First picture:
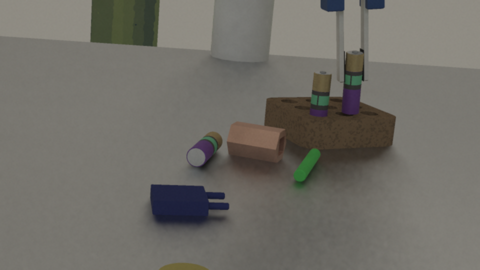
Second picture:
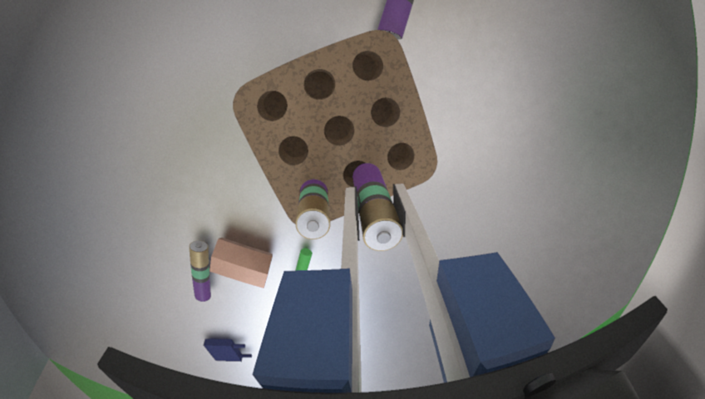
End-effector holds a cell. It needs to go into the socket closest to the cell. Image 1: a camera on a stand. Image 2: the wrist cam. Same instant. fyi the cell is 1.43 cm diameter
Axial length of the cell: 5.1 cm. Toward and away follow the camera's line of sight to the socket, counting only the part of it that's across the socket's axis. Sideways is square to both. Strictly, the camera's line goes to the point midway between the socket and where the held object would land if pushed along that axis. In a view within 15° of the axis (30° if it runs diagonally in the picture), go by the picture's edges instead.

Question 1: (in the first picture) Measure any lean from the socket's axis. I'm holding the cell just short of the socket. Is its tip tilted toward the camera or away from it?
Away from the camera.
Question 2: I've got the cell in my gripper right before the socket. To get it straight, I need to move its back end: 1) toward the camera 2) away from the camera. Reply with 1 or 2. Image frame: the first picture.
2
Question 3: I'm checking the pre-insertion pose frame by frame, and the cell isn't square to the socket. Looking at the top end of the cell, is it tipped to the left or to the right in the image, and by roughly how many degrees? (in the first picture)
To the left, about 2°
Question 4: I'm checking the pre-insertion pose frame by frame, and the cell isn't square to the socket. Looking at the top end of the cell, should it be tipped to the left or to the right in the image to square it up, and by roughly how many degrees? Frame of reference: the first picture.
To the right, about 2°
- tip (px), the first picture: (350,112)
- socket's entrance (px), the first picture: (344,114)
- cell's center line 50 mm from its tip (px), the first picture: (355,52)
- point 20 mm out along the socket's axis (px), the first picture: (347,90)
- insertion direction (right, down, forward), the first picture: [-0.08, 0.97, 0.24]
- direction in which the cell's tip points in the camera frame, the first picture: [-0.03, 0.94, 0.34]
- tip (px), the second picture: (366,176)
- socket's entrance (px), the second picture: (357,174)
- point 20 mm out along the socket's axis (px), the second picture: (363,188)
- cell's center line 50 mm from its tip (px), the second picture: (383,236)
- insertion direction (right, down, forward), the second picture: [-0.12, -0.41, 0.91]
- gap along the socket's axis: 2 mm
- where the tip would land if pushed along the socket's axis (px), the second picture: (366,174)
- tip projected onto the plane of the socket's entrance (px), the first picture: (349,114)
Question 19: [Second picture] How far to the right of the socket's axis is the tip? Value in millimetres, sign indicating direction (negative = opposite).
4
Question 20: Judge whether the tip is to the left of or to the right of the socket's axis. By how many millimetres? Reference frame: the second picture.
right, 4 mm
